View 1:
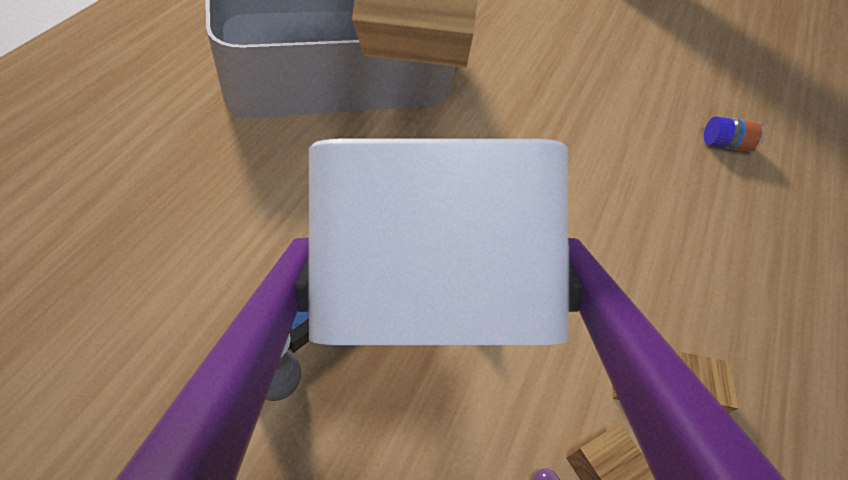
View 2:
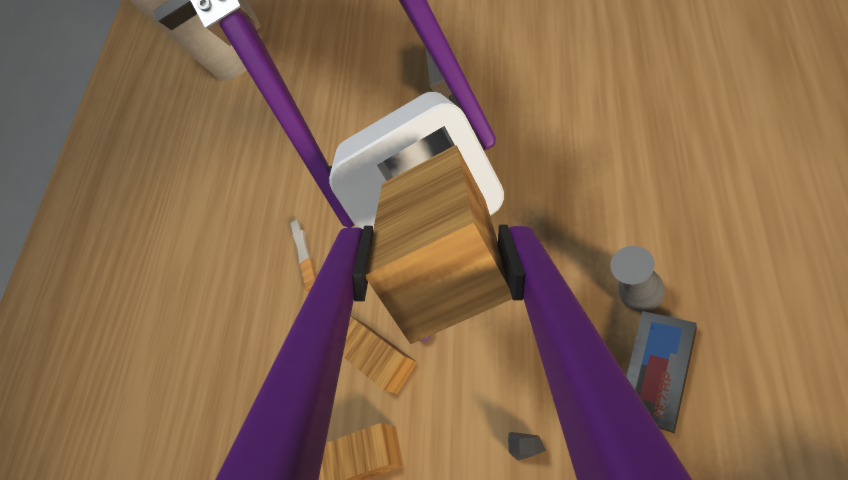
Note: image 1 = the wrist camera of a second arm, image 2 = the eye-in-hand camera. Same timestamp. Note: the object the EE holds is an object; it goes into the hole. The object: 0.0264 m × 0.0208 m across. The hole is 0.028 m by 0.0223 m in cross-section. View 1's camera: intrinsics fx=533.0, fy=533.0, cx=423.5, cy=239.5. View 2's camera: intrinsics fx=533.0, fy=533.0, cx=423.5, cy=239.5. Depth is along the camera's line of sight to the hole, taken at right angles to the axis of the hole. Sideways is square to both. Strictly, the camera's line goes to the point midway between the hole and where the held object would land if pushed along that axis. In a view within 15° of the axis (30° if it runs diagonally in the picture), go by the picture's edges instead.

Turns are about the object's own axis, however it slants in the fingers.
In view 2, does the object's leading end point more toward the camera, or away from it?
away

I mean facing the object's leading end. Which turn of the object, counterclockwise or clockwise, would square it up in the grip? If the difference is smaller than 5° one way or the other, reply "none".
counterclockwise
